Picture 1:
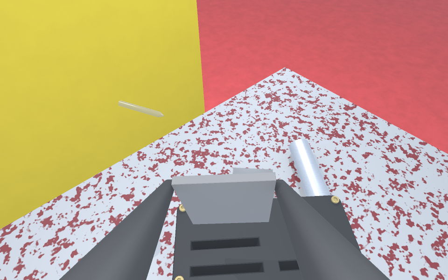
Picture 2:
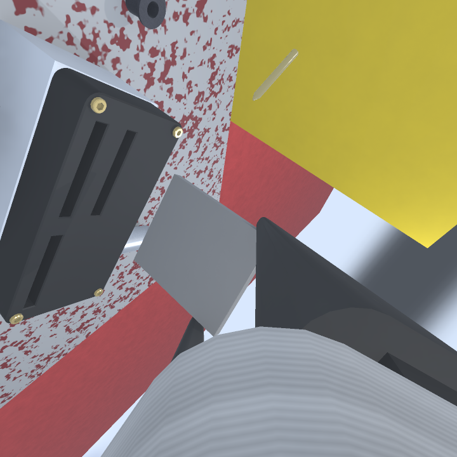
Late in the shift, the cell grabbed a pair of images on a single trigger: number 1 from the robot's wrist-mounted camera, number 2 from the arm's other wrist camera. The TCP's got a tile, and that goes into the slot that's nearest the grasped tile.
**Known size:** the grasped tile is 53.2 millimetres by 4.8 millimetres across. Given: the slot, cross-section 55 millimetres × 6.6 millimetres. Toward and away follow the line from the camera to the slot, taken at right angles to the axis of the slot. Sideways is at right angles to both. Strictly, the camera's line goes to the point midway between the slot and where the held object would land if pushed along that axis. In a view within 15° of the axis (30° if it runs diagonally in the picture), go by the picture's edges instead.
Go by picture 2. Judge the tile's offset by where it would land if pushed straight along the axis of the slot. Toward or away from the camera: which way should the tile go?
Toward the camera

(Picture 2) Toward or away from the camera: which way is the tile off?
Away from the camera

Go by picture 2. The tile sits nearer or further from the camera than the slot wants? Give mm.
Further, 4.7 mm.

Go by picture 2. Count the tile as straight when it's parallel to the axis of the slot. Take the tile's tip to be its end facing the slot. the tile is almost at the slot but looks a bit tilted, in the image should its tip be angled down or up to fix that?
its tip should be angled up.

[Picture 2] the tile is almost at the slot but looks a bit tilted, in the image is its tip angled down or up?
its tip is angled down.

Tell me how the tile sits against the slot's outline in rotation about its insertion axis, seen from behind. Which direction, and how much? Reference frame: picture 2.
Clockwise, 3 degrees

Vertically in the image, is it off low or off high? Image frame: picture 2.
Low

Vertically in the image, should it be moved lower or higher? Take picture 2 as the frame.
Higher

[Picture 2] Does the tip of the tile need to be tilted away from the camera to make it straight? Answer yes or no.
no

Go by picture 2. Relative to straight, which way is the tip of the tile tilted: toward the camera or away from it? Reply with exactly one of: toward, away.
away
